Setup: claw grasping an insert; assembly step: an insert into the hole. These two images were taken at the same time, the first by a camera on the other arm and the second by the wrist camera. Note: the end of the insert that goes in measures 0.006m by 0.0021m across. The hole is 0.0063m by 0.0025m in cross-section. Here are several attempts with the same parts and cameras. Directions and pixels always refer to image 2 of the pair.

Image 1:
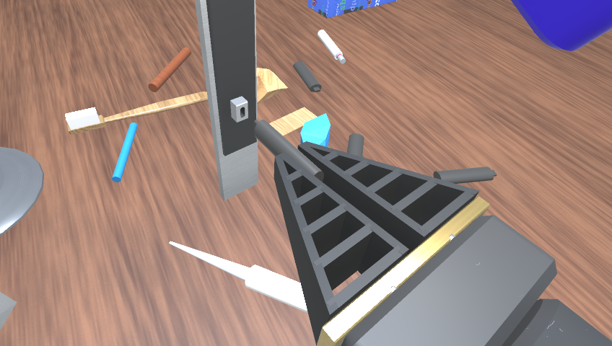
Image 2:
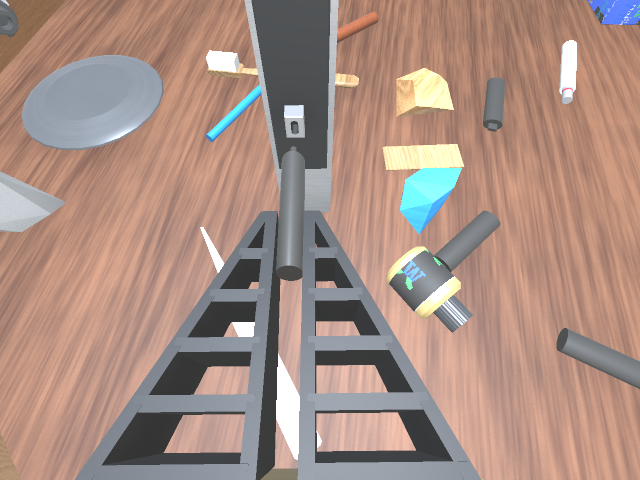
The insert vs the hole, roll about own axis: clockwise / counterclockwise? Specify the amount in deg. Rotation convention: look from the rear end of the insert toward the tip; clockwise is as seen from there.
0°
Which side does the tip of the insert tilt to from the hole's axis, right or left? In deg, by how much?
0°
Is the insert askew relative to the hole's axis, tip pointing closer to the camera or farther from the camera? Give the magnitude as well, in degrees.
0°
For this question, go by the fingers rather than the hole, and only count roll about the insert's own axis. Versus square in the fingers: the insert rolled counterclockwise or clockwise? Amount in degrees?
0°
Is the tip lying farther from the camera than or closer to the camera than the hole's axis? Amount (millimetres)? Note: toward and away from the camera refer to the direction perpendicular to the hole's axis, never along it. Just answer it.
0.0 mm
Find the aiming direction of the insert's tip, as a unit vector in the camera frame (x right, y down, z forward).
[-0.01, -0.88, 0.47]

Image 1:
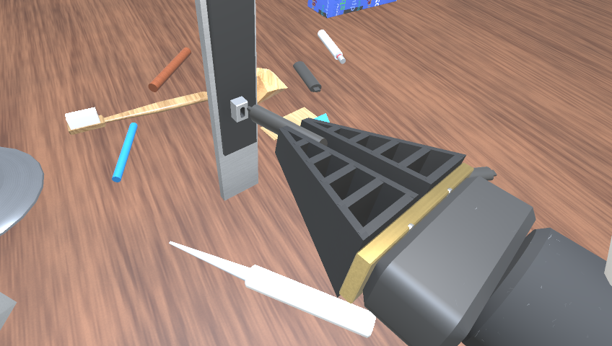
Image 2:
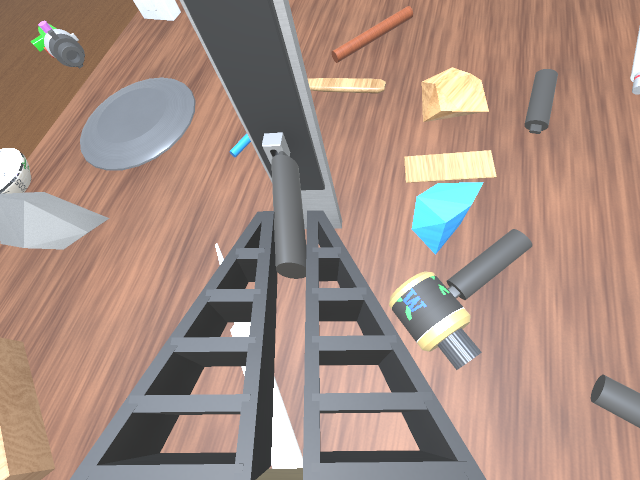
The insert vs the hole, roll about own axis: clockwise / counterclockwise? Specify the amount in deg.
22° counterclockwise
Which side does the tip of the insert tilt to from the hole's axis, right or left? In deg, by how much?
10° left
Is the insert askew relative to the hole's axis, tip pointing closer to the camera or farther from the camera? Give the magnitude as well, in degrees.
8° farther
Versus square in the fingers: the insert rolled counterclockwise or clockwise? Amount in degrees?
32° counterclockwise
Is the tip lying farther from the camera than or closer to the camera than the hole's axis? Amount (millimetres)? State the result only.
1.8 mm closer
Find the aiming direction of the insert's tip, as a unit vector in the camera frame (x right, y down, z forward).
[-0.10, -0.84, 0.52]
